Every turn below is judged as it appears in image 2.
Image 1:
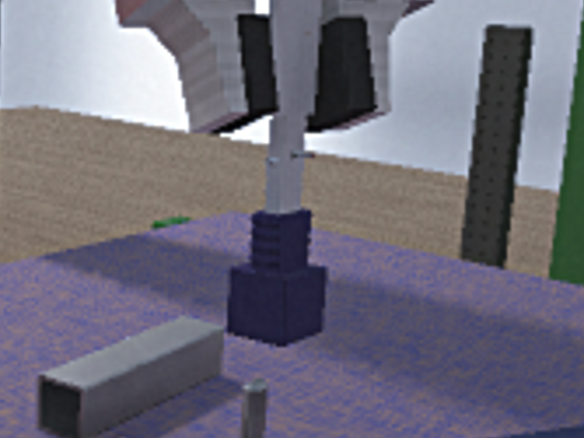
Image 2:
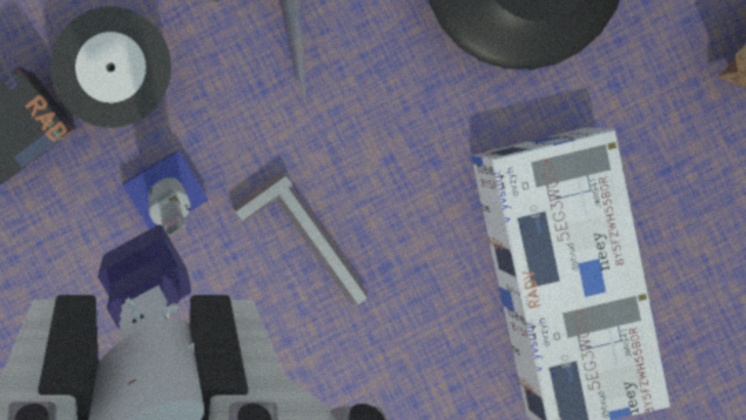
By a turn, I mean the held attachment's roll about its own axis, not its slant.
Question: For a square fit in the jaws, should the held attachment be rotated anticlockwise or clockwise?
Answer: Clockwise
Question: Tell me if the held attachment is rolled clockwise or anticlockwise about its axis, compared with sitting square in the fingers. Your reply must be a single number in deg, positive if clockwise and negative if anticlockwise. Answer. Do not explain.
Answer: -29.3
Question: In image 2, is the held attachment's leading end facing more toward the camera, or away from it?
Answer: Away
